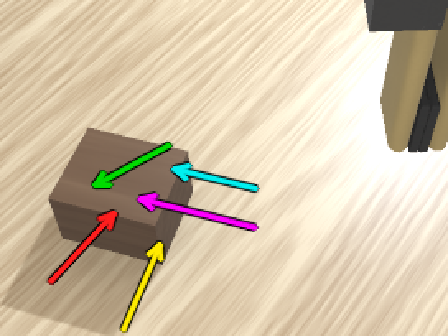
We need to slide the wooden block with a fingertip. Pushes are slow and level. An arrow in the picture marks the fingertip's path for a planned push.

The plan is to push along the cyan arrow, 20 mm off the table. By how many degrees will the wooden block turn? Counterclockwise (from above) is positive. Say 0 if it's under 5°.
17
